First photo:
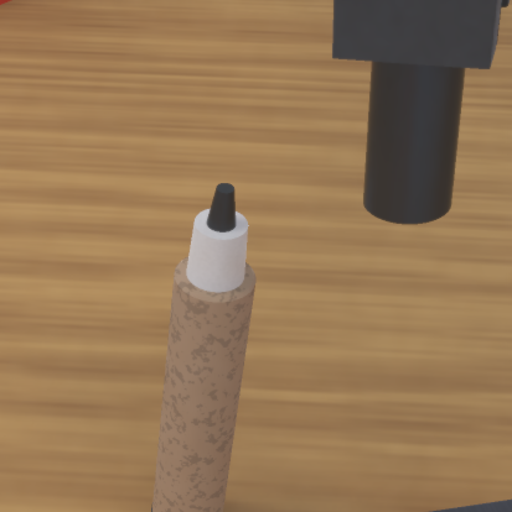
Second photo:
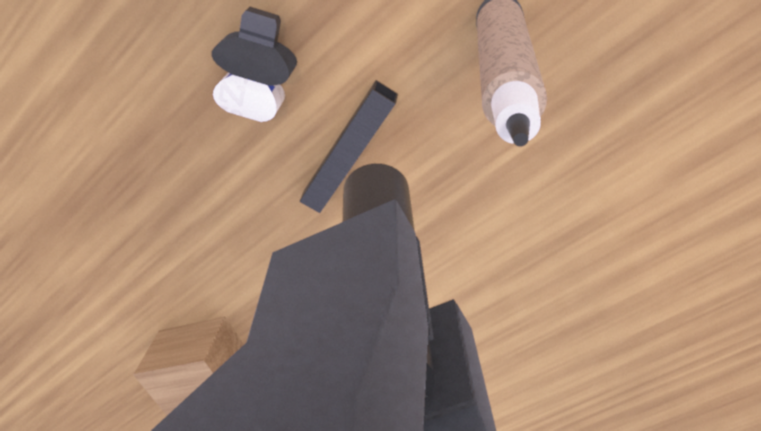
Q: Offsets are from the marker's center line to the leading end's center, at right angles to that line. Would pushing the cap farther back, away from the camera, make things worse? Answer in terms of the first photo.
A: No

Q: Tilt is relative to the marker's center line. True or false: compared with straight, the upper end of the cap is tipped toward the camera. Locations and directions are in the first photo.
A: False

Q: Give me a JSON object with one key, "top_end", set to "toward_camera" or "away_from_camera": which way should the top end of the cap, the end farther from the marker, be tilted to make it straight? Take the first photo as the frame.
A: {"top_end": "toward_camera"}

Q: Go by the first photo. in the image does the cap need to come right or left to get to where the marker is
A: left

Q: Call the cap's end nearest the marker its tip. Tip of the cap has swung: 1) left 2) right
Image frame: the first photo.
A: 2

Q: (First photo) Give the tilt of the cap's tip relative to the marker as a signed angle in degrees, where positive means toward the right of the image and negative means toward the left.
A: +6.4°
